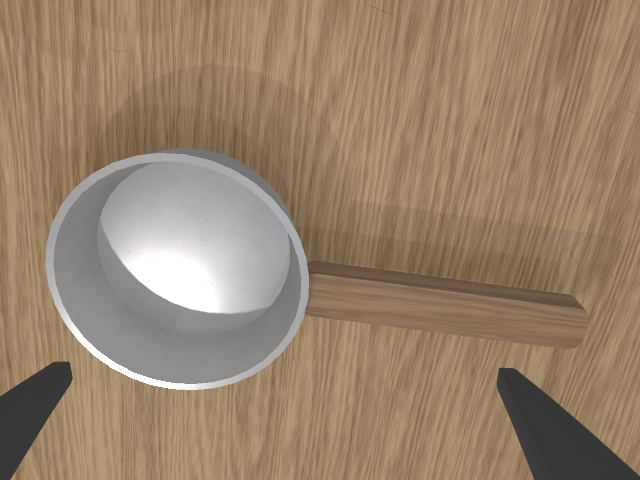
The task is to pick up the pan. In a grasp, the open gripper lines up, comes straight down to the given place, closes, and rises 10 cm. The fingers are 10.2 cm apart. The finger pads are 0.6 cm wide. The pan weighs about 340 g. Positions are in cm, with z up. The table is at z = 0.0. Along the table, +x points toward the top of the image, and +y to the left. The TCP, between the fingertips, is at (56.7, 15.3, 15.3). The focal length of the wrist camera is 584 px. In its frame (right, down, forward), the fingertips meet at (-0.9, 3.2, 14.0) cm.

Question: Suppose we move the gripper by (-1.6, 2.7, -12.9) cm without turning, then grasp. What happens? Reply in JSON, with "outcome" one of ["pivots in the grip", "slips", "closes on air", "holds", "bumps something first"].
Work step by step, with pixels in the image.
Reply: Open fingertips: (134, 231) and (358, 233)
Their height above the table: 2.4 cm
Way in: clear.
The fingers overlap it by 1.4 cm from their tips.
Width at the pads: 0.9 cm
Once gripped, the pads press on it about 25° from head-on.
Weight: about 340 g
Center of mass: (216, 263), 4.4 cm horizontally from the middle of where it's gripped
That's more twist than the pads can resist.
Answer: {"outcome": "pivots in the grip"}

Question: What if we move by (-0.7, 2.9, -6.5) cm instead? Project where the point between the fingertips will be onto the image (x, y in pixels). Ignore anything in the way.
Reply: (213, 279)

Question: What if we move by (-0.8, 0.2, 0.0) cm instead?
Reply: (276, 400)

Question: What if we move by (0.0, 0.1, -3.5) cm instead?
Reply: (289, 302)

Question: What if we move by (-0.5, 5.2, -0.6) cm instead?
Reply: (80, 375)

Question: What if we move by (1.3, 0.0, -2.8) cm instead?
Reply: (289, 275)

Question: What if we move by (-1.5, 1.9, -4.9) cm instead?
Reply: (237, 323)

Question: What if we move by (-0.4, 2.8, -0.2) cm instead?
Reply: (169, 383)

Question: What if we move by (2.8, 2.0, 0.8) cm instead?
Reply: (180, 285)
